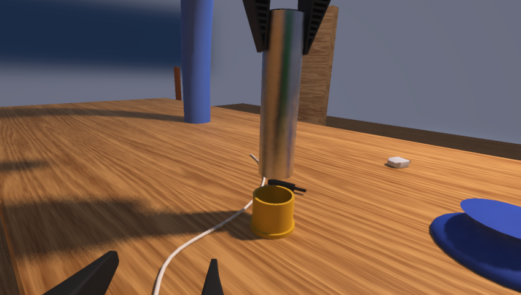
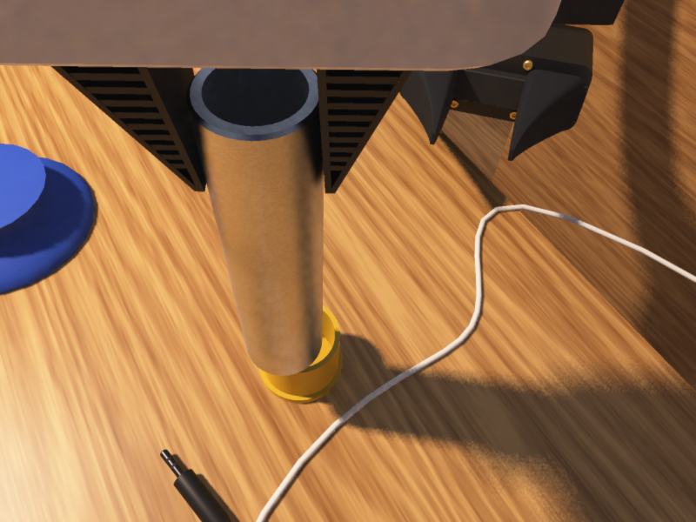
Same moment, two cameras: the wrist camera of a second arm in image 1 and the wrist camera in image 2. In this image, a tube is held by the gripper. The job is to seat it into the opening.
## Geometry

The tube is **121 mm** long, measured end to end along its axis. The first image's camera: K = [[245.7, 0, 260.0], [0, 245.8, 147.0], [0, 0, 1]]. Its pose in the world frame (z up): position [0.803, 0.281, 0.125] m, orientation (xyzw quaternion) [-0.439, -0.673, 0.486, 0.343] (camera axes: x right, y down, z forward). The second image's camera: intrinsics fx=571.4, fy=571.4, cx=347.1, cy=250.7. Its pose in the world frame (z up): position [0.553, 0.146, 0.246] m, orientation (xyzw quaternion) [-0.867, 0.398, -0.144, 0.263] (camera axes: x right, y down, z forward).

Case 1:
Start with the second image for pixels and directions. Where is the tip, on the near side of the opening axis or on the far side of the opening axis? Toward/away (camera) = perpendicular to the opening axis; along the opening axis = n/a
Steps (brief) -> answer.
The second image: tip at (284, 339), opening at (299, 334)
The first image: tip at (275, 172), opening at (273, 194)
Let g be the gap along the axis, d the offset away from the second image's camera, and s the offset to the right in the second image
s ≈ -6.1 mm
In the second image it looks -1.7 mm out along the axis: 0.45 g + 0.89 d + 0.03 s = -1.7
In the first image it looks 18.4 mm out along the axis: 0.89 g - 0.4 d - 0.23 s = 18.4
Solving: g = 14.9 mm, d = -9.3 mm
Final answer: Near side

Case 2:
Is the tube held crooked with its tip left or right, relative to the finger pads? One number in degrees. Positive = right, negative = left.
-2

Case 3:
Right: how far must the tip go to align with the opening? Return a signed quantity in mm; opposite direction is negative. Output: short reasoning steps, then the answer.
Tip at (284, 339), opening at (299, 334)
Gap along the axis ≈ 15.0 mm
Pushed straight in, it lands at (286, 356)
Its miss has a component of 14.8 px left
Scale that way ≈ 2.43 px/mm
Offset = 14.8 / 2.43 = 6.1 mm
Final answer: 6.1
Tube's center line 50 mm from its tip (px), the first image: (279, 113)
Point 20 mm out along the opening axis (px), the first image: (274, 171)
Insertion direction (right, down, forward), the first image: [-0.03, 0.96, 0.29]
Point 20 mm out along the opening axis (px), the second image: (297, 311)
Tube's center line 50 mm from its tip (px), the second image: (276, 269)
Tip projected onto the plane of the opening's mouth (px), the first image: (274, 188)

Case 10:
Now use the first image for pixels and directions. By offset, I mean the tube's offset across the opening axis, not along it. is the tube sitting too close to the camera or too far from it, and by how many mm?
too far from the camera, 11.1 mm

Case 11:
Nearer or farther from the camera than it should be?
farther
